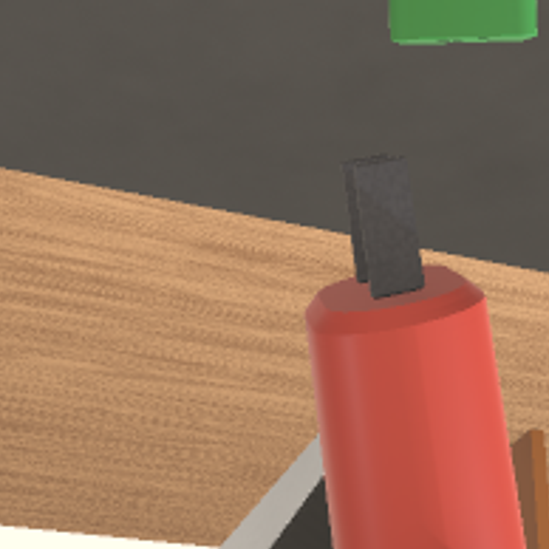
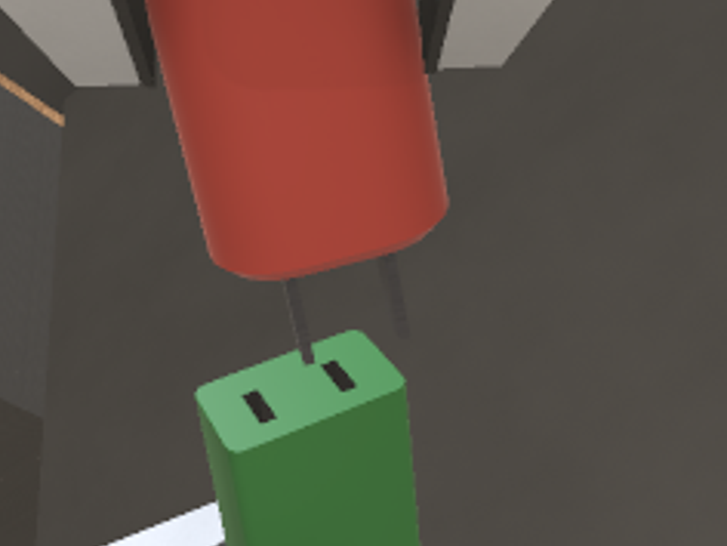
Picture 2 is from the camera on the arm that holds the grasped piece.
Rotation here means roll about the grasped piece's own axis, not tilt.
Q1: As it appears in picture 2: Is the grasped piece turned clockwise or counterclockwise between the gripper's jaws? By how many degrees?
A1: counterclockwise, 8 degrees
